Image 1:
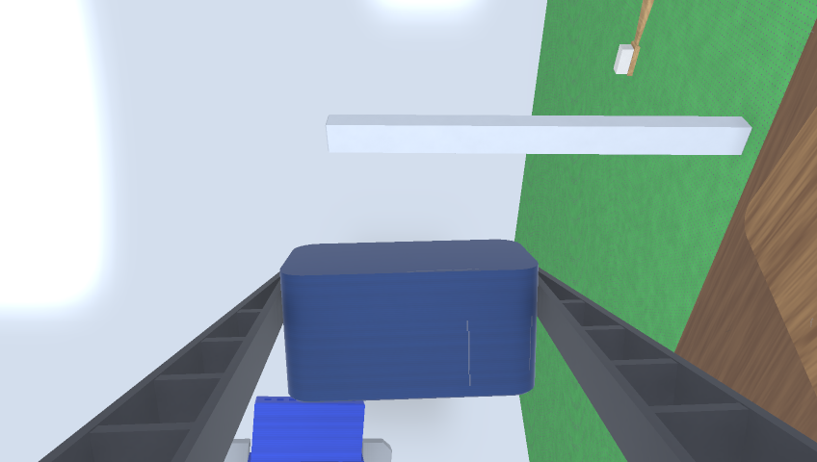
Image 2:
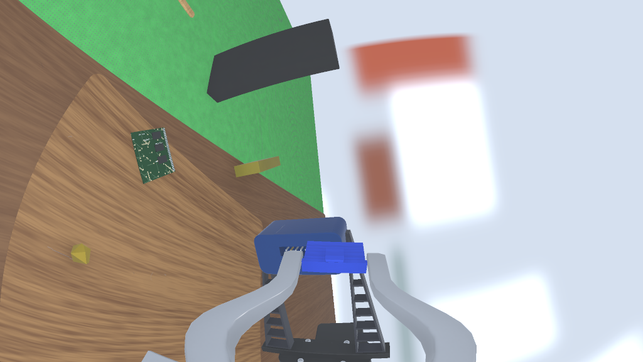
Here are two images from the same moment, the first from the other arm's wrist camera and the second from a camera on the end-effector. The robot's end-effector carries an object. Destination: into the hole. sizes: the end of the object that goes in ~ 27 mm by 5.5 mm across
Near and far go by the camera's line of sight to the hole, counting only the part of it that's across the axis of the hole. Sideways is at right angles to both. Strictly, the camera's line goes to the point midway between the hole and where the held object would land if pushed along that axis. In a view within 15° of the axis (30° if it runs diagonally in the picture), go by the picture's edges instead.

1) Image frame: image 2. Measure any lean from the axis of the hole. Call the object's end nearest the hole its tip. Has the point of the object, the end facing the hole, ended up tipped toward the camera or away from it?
Toward the camera

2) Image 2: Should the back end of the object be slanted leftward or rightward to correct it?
It should be slanted leftward.

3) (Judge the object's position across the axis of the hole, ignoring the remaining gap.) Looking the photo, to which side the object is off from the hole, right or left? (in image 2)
Right

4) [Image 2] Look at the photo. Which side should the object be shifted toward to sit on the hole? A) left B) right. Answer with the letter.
A

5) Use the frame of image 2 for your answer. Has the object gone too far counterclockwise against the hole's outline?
No

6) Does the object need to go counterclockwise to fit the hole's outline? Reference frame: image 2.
Yes

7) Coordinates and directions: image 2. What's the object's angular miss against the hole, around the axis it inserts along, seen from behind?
9 degrees clockwise

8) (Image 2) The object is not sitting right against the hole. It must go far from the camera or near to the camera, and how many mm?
Far from the camera, by 18.0 mm.
